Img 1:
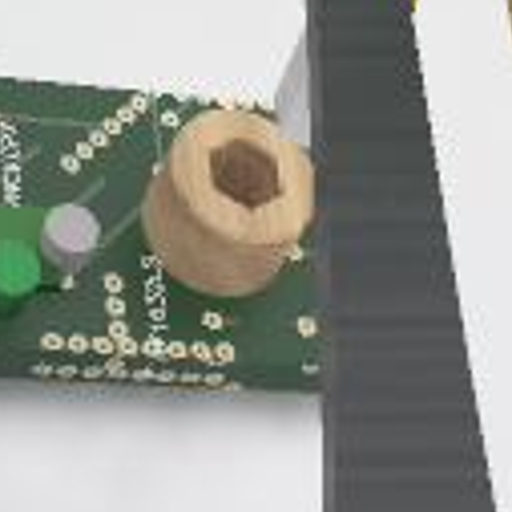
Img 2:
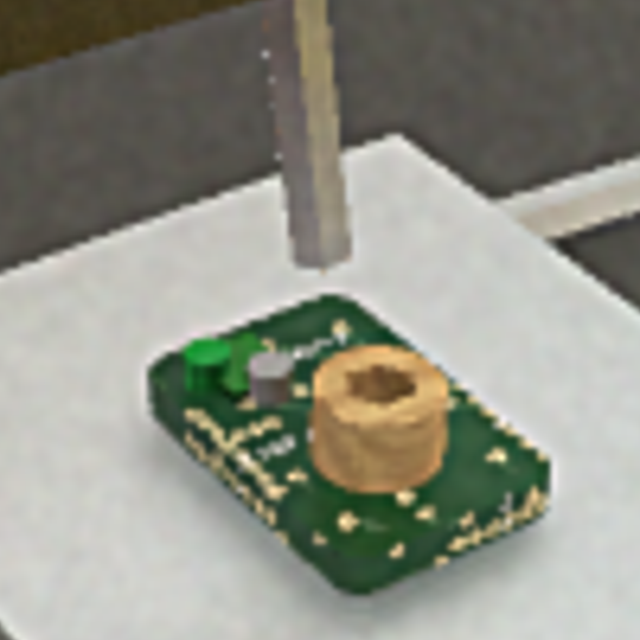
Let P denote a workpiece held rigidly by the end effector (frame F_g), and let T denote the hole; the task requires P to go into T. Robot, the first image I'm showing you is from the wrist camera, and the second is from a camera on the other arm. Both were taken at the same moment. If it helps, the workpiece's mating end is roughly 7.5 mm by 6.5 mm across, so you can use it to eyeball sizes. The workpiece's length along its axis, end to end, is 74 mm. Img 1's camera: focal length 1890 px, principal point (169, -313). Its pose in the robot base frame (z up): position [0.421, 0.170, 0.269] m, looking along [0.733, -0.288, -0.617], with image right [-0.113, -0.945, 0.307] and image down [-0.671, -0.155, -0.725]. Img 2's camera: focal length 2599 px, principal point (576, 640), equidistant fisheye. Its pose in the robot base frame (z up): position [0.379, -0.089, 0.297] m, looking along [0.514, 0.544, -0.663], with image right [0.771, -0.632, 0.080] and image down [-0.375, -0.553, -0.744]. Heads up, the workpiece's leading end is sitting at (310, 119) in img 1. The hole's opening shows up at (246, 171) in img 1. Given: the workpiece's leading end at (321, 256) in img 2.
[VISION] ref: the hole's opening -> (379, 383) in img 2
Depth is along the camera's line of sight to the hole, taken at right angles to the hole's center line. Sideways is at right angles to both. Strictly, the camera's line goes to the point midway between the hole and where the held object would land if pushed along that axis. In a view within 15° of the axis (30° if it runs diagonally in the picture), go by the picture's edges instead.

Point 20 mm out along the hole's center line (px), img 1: (318, 47)
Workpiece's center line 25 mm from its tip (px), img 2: (298, 49)
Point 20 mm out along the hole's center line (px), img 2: (386, 236)
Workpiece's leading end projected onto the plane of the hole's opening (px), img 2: (318, 396)
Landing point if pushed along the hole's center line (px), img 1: (239, 236)
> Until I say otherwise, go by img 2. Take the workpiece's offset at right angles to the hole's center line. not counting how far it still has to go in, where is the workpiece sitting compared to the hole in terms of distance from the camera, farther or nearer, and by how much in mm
nearer, 3.0 mm
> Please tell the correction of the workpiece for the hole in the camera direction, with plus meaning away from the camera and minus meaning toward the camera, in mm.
+3.0 mm
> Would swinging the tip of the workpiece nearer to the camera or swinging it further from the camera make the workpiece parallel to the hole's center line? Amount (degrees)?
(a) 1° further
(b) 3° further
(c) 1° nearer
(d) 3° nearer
b
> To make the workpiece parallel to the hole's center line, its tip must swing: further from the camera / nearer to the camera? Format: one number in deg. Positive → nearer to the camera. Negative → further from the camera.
-3
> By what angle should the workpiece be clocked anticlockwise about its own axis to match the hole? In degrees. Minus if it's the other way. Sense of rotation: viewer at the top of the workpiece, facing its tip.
0
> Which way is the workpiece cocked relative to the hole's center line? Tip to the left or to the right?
Right
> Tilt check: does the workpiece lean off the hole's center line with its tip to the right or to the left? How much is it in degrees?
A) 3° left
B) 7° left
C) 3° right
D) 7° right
D
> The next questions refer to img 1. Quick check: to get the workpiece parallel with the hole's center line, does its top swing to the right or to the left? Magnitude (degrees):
Right, 4°
